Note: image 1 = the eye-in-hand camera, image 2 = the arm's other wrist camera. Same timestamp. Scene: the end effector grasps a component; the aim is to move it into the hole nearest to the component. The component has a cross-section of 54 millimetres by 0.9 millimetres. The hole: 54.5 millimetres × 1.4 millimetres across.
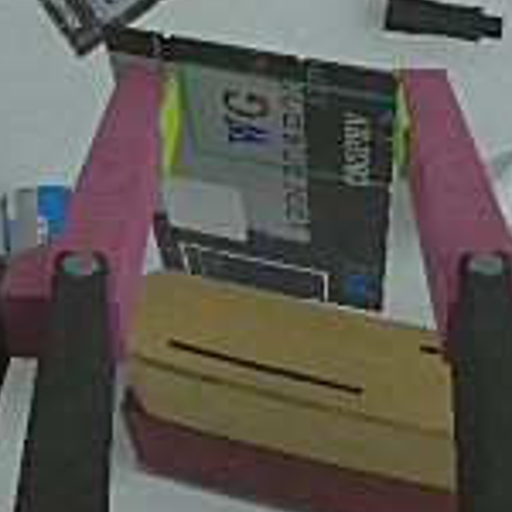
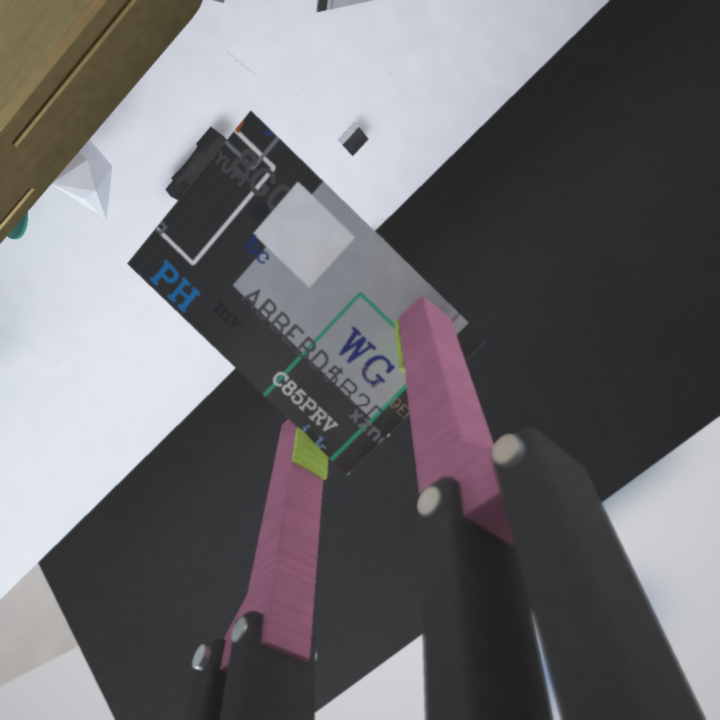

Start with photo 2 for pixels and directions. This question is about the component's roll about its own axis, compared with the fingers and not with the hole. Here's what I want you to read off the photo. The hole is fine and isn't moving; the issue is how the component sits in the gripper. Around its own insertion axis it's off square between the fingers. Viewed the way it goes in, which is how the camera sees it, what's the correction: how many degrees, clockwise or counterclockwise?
15 degrees counterclockwise

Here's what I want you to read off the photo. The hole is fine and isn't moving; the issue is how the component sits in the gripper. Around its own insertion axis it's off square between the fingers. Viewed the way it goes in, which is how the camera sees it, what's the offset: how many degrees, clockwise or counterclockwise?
15 degrees clockwise

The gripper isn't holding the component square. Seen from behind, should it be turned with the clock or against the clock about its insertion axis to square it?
It should be turned against the clock.

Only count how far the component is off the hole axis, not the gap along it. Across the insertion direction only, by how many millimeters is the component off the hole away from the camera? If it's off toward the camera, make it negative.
+3.1 mm

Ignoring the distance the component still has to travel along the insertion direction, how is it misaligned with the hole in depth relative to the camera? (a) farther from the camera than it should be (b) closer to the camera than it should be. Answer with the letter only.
a

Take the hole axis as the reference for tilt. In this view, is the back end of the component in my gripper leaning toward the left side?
No

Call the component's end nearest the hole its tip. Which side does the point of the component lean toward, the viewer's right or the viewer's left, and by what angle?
The viewer's left, 3°

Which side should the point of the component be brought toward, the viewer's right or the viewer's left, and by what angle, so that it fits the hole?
The viewer's right, 3°
